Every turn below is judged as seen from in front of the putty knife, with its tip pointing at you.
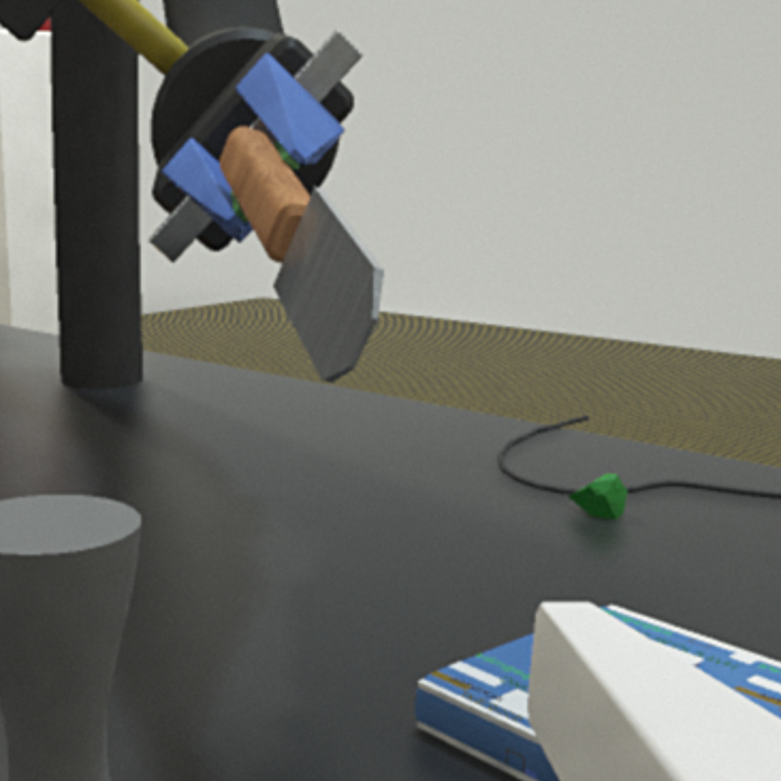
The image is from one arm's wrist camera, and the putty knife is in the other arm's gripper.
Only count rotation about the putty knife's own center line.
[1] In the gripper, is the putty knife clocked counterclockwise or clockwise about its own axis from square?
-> counterclockwise
